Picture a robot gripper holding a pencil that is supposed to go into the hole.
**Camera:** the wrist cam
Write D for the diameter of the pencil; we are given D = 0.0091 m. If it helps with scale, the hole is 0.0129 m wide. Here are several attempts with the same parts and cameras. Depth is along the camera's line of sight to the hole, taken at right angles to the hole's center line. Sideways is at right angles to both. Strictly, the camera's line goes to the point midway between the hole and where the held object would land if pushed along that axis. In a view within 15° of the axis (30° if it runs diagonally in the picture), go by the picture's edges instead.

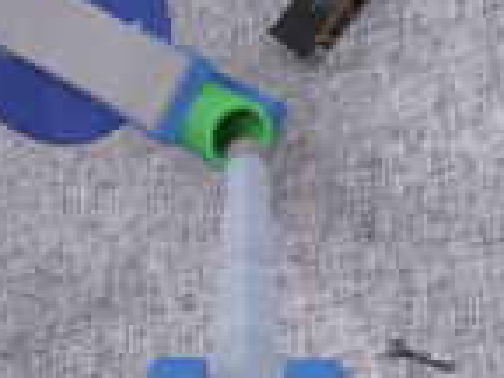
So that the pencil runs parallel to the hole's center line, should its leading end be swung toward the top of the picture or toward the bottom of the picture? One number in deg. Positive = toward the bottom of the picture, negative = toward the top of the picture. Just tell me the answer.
13.3

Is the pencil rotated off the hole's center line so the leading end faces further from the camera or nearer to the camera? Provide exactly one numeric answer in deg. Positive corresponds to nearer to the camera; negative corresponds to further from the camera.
-21.6

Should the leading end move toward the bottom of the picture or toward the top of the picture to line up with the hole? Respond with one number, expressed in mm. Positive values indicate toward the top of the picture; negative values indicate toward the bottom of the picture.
3.0

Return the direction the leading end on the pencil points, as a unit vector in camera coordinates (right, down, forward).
[-0.01, -0.39, 0.92]

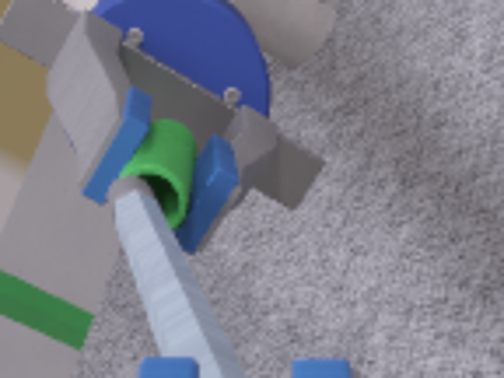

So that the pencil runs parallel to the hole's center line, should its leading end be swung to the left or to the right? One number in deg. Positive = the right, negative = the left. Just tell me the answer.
10.5

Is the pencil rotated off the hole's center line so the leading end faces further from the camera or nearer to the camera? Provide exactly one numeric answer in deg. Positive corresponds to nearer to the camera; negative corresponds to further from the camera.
-4.9

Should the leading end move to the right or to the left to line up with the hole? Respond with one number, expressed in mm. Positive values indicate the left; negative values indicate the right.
-4.5

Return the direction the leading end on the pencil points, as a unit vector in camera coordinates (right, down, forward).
[-0.21, -0.32, 0.92]

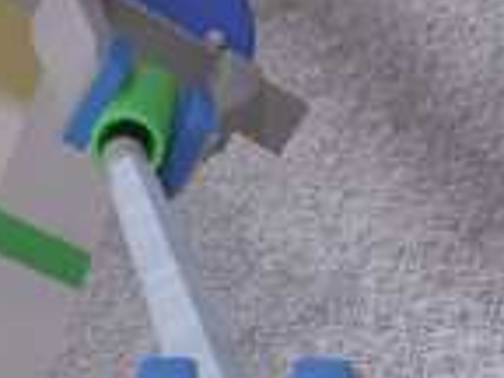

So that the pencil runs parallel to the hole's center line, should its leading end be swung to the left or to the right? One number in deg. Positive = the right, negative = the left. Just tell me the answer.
11.3

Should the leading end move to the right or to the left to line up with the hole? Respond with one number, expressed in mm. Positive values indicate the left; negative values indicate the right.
0.1

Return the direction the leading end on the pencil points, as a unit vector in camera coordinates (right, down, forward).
[-0.22, -0.39, 0.89]

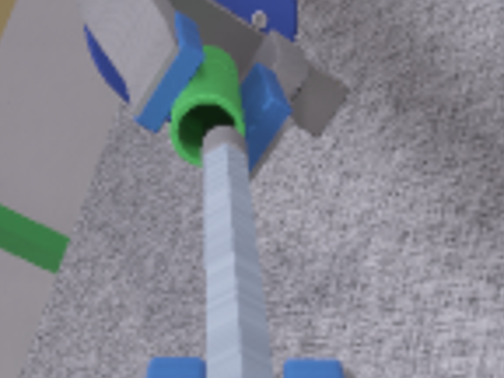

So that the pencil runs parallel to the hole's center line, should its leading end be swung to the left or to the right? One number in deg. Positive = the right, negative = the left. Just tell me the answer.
0.0

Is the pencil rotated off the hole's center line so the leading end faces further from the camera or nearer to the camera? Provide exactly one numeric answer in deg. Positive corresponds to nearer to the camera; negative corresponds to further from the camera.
0.0

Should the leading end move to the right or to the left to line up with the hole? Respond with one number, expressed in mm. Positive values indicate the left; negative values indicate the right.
3.4

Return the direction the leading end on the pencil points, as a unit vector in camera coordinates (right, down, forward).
[-0.05, -0.41, 0.91]

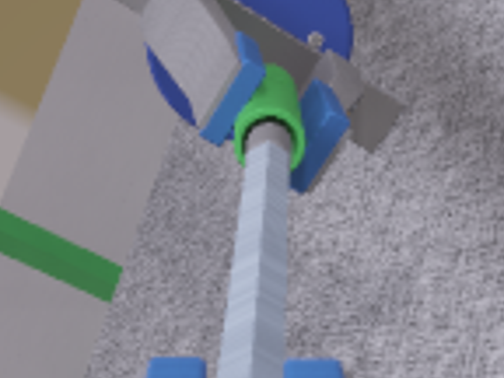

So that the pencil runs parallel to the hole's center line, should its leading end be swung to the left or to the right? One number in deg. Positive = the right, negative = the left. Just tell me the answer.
-2.3

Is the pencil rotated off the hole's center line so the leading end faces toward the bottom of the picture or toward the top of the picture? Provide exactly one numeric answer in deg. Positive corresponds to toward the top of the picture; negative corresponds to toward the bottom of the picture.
1.8

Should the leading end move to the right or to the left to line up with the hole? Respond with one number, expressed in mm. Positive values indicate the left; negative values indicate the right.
-0.4

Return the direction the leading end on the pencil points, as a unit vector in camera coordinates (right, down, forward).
[0.03, -0.42, 0.91]

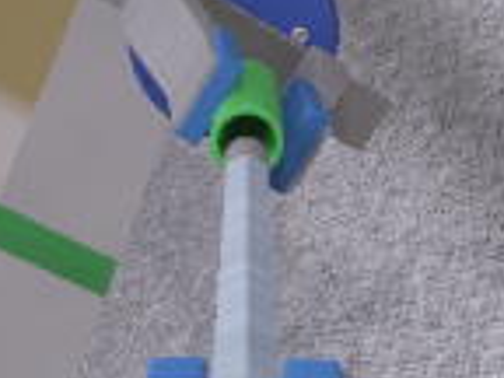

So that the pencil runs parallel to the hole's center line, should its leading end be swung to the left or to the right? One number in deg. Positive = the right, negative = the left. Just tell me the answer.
0.0

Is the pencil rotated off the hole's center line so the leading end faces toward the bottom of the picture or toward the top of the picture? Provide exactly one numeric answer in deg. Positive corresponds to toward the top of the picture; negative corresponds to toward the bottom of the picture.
0.0

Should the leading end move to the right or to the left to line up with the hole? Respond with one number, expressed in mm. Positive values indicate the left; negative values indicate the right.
0.0

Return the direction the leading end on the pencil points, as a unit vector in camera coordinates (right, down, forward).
[-0.01, -0.39, 0.92]

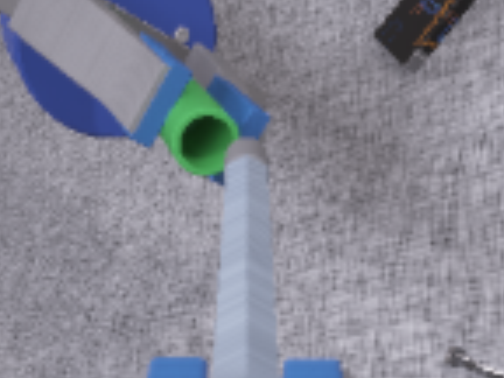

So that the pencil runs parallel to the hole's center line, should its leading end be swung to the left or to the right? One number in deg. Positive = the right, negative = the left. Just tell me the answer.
-14.6

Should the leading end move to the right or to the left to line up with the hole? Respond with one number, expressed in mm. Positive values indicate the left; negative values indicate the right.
2.2

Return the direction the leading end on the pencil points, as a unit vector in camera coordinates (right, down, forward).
[-0.01, -0.39, 0.92]

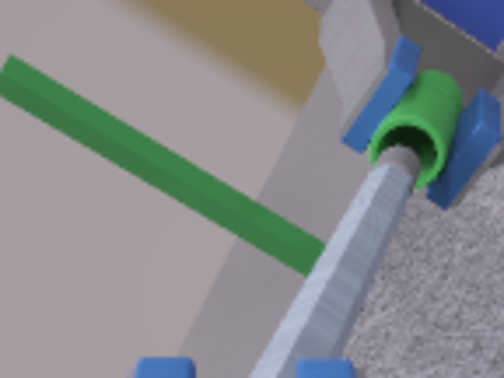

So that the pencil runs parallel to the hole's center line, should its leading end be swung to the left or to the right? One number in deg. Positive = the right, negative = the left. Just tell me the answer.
-0.5

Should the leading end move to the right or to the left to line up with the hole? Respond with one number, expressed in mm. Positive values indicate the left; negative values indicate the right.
-0.3

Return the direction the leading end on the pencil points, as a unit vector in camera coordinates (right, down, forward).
[0.25, -0.37, 0.89]
